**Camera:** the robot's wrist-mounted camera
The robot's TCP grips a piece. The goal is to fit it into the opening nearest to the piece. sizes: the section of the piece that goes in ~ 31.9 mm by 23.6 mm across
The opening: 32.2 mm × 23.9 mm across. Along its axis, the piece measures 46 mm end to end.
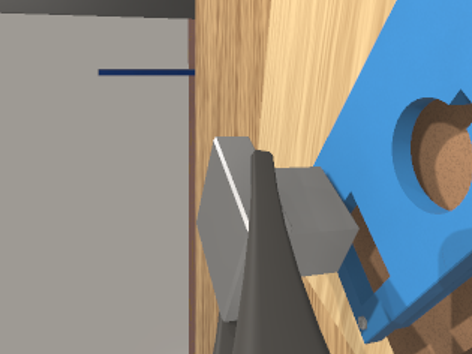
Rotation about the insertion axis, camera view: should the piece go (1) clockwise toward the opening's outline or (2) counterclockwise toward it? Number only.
1

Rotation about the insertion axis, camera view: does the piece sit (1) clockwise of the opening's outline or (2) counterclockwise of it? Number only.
2

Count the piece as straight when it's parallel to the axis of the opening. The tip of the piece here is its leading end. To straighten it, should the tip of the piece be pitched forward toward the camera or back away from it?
The tip should be pitched forward toward the camera.

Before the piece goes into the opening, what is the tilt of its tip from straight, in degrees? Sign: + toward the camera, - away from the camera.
-3.3°

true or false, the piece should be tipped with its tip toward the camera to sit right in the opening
true

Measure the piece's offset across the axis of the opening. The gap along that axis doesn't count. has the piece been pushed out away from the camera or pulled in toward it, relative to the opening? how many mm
pushed out away from the camera, 10 mm

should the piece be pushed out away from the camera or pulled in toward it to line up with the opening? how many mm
pulled in toward the camera, 10 mm

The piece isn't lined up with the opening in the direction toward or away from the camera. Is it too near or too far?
Too far

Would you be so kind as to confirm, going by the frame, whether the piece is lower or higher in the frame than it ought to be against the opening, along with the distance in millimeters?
Higher, 12 mm

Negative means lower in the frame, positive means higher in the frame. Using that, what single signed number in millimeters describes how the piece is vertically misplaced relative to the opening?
+12 mm
